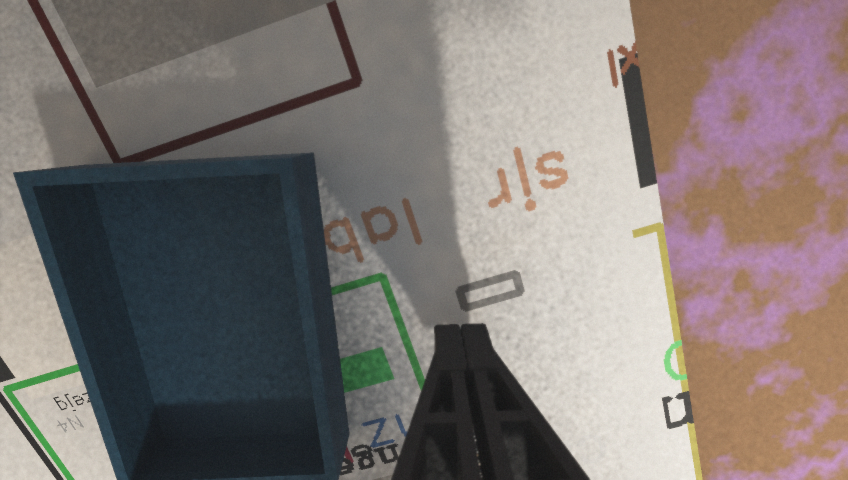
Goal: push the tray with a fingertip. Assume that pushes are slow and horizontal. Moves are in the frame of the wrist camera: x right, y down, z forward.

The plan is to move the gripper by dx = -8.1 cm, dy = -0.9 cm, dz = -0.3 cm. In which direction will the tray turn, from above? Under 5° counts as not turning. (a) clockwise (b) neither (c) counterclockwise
b

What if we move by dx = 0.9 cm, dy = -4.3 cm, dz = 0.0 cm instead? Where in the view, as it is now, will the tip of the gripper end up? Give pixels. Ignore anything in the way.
(486, 224)
